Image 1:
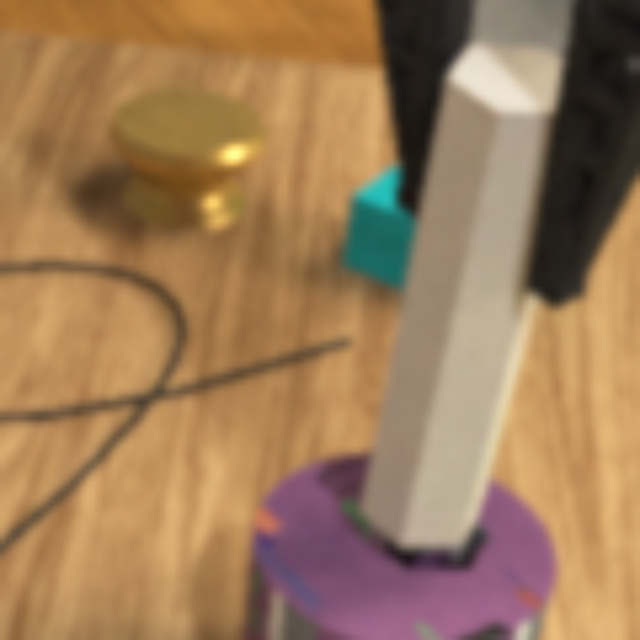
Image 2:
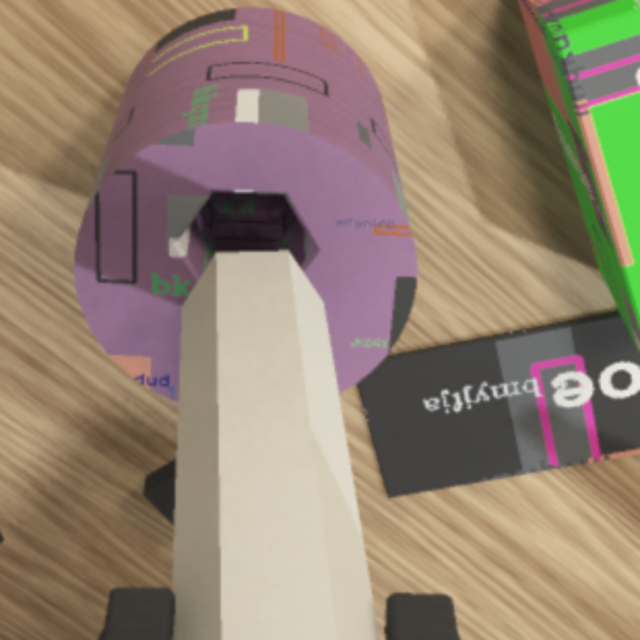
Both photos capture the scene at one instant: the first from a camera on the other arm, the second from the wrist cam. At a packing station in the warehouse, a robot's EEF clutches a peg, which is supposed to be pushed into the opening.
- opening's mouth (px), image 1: (428, 534)
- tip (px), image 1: (420, 510)
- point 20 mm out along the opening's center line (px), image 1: (445, 450)
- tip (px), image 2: (252, 304)
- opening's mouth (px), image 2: (246, 246)
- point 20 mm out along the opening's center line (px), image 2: (242, 319)
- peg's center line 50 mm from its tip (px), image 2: (269, 558)
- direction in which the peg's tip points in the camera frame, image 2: [-0.02, -0.38, 0.93]
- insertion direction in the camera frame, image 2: [0.04, -0.37, 0.93]
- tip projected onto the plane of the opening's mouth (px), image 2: (253, 273)
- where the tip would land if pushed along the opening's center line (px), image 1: (413, 546)
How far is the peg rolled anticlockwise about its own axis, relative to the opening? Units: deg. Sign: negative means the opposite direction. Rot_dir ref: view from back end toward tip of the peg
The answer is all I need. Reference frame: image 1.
3
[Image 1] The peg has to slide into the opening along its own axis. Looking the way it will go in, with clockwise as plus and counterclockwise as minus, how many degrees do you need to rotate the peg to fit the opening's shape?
+3°
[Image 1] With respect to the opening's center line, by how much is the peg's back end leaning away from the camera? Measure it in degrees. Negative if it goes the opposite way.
-3
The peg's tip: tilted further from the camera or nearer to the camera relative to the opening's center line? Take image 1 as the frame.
further
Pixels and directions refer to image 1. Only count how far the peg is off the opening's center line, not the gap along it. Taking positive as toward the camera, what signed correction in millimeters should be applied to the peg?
-4.6 mm
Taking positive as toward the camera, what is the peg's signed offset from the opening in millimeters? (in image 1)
+4.6 mm
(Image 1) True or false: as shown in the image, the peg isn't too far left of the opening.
False
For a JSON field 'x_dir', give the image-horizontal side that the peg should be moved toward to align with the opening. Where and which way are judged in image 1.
right
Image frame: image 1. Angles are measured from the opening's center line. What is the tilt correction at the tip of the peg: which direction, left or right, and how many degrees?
Right, 2°
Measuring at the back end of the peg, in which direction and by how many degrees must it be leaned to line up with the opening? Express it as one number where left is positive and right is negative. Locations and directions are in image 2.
+3°
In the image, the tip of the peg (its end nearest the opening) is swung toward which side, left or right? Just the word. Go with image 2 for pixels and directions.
left
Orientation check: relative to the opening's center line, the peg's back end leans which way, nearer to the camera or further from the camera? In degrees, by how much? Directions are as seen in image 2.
further, 1°
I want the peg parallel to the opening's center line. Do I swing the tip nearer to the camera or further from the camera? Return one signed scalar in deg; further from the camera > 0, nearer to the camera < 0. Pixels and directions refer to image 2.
1
